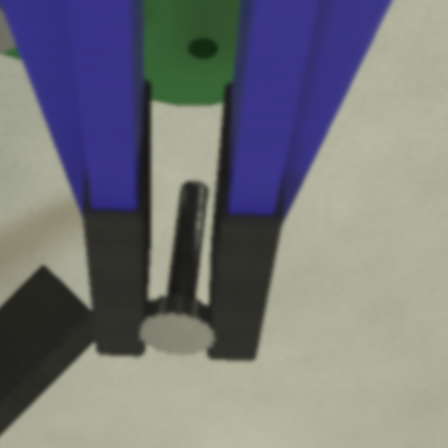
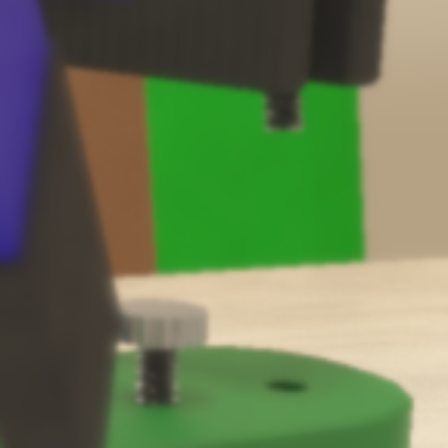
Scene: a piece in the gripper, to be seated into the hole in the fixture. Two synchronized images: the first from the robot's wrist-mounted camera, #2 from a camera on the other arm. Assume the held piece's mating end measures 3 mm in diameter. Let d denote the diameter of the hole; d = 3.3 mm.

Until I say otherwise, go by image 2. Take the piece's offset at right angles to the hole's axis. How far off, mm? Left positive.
1.3 mm
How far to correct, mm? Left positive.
-1.3 mm
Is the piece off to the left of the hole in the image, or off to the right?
It's off to the left.
